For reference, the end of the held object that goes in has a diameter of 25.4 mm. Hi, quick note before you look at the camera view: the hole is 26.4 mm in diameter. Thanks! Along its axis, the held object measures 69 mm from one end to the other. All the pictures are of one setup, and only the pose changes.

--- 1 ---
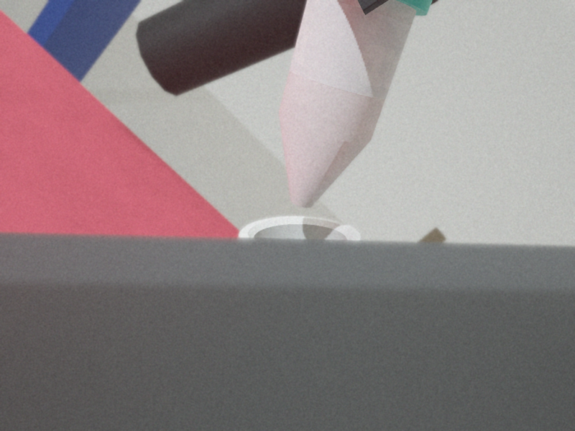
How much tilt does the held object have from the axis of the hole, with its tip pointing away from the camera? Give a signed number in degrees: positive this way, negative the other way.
+7
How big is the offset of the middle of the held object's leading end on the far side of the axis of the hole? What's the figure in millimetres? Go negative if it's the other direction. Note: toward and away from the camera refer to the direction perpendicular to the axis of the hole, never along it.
+4
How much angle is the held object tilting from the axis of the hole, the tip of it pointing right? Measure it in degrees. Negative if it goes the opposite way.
-15
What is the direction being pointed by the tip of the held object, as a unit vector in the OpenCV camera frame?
[-0.26, 0.88, 0.39]

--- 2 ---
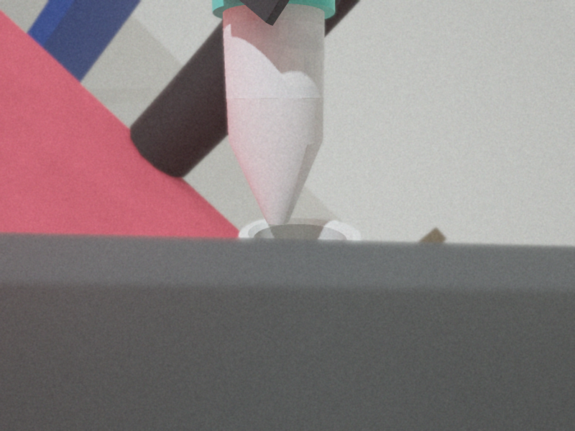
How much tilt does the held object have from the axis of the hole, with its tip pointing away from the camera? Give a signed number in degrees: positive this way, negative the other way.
-1
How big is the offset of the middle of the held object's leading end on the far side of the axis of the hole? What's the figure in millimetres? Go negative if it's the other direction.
+2
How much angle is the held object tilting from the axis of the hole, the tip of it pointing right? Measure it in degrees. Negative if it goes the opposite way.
+1
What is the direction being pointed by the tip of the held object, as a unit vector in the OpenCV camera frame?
[0.01, 0.96, 0.27]

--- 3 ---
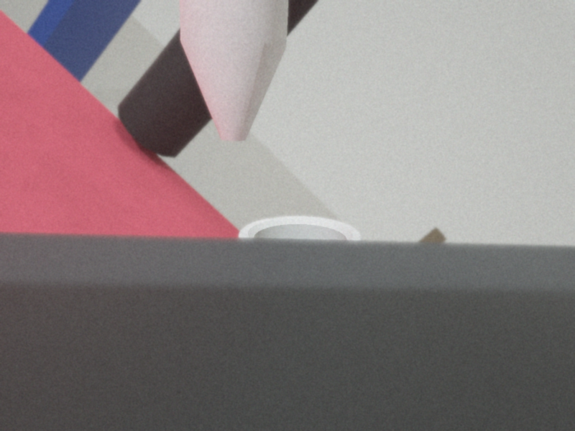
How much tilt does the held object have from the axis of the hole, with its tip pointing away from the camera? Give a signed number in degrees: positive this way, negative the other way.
0
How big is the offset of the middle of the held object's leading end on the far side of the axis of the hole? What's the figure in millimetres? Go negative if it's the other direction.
-2
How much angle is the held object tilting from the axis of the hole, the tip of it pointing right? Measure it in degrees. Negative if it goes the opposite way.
-2
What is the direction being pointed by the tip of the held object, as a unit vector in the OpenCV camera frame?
[-0.05, 0.96, 0.29]

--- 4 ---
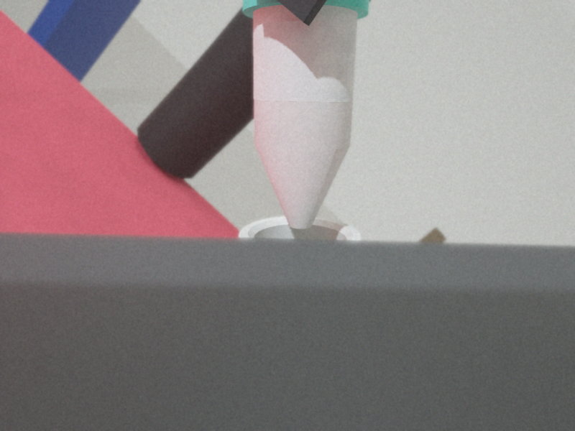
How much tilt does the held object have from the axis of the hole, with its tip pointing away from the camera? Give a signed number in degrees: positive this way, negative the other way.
0
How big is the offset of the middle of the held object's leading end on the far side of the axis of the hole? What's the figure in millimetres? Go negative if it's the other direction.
0
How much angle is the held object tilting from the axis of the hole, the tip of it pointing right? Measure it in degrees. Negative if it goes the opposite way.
0
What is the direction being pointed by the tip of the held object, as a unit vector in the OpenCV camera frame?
[-0.02, 0.96, 0.28]

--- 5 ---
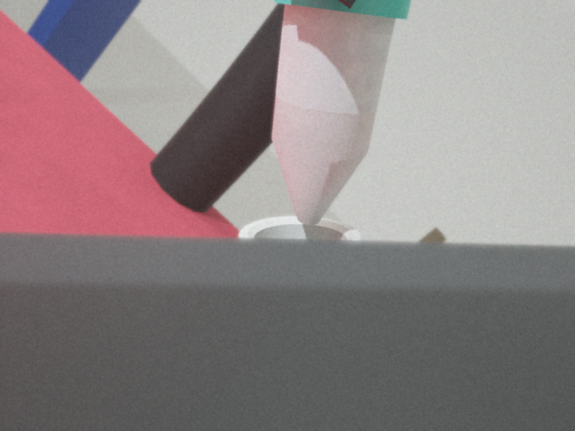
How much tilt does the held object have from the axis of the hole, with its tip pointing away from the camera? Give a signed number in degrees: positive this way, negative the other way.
+10
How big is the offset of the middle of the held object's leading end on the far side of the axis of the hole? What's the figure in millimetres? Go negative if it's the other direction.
+3
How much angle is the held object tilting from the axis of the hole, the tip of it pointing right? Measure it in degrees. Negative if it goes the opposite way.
-6
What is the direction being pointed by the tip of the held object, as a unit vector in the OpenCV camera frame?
[-0.12, 0.89, 0.45]

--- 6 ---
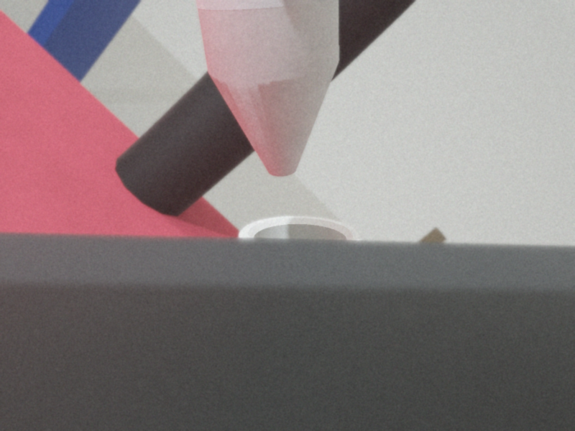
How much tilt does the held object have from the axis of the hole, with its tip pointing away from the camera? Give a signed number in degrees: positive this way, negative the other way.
+15
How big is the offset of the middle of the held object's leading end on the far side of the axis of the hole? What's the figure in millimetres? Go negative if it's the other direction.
-20
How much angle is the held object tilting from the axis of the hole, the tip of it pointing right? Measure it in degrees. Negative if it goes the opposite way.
+5
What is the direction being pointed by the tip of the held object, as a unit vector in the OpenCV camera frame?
[0.07, 0.85, 0.52]

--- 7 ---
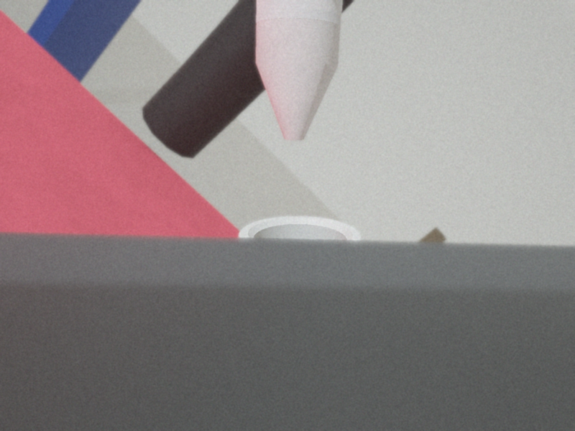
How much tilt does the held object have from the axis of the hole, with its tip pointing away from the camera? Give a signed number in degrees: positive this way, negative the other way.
-1
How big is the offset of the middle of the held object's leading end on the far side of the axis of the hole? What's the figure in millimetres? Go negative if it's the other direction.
+25
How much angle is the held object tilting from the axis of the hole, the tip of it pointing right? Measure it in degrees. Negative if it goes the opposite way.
-1
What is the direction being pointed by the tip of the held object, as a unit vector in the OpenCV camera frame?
[-0.04, 0.96, 0.26]

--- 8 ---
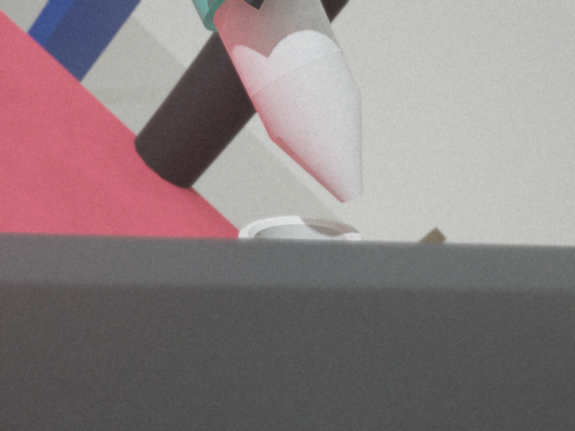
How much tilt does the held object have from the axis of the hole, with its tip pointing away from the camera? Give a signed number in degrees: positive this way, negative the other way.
-4
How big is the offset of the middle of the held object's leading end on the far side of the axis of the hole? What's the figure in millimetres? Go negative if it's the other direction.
-4
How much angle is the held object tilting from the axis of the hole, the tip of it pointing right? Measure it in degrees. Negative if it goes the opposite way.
+27
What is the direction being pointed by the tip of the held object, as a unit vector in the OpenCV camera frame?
[0.43, 0.89, 0.16]
